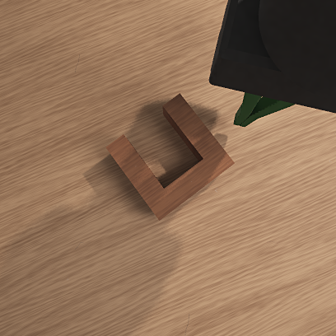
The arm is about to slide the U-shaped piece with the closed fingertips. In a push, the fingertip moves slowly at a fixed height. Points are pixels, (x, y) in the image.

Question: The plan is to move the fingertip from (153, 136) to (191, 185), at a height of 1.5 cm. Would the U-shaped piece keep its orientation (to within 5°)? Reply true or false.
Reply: true
